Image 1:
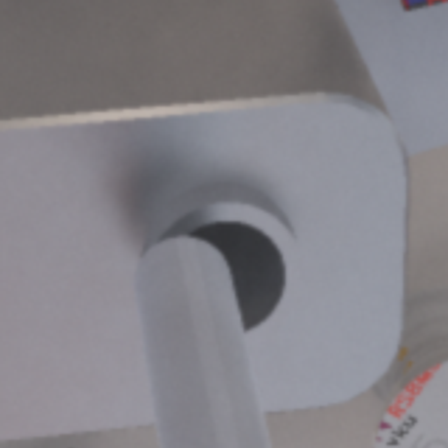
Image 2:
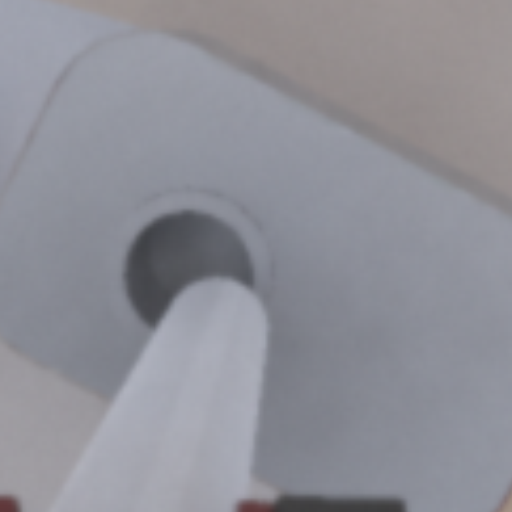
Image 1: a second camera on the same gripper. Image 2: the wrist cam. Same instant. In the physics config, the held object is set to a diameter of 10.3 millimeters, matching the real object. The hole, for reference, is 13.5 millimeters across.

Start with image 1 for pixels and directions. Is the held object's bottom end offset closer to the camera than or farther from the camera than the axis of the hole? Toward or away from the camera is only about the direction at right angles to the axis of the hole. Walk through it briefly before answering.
Tip at (182, 283), hole at (225, 280)
Gap along the axis ≈ 4.9 mm
Pushed straight in, it lands at (177, 260)
Its miss has a component of 30.8 px closer to the camera
Scale that way ≈ 8.66 px/mm
Offset = 30.8 / 8.66 = 3.6 mm
Final answer: Closer

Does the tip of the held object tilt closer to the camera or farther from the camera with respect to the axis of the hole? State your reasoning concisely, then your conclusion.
If it were straight, the held object would be seen about 28° from end-on
It's seen about 30° from end-on
Its back end leans 30 - 28 = 2° farther from the camera, so its tip points closer to the camera
Final answer: Closer

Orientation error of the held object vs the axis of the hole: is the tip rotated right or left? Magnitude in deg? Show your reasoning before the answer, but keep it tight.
Tip at (182, 283)
20 mm back along its center line: (203, 390)
If it were straight, that would be at (204, 383)
The difference has a component of 3.0 px left
At about 10.24 px/mm, that's 3.0 / 10.24 = 0.3 mm
Its back end leans asin(0.3 / 20) = 1° that way, so its tip points right
Final answer: 1° right
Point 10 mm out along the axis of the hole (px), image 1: (237, 326)
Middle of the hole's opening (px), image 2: (188, 275)
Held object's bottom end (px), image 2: (216, 328)
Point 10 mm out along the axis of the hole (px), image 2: (181, 286)
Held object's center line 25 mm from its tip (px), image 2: (207, 355)
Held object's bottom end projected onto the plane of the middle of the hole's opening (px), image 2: (219, 322)

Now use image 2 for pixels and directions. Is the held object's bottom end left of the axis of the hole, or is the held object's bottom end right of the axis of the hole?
Right

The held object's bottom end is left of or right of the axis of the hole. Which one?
Right
